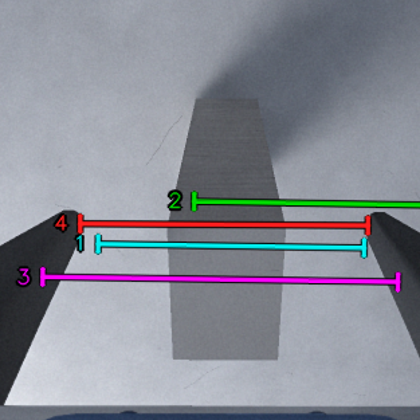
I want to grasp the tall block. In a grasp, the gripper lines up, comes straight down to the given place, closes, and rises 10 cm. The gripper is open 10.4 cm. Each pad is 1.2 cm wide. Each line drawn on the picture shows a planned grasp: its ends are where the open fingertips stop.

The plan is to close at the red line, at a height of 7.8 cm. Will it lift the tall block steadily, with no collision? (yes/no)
yes
